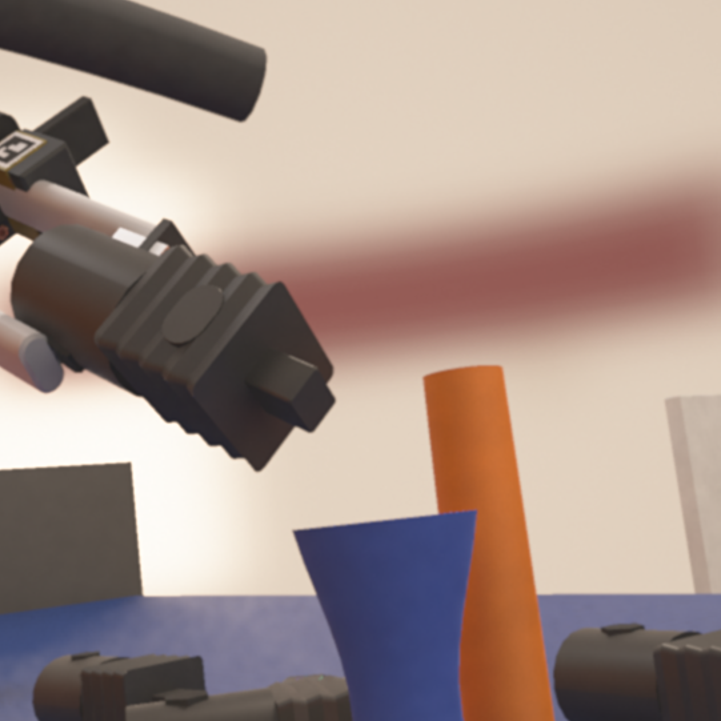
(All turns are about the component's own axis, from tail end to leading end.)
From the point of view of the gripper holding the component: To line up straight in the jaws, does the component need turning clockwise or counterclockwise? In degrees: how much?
12 deg counterclockwise
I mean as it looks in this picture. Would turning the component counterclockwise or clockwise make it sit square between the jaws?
Clockwise
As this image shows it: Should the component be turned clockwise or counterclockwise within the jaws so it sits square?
Clockwise
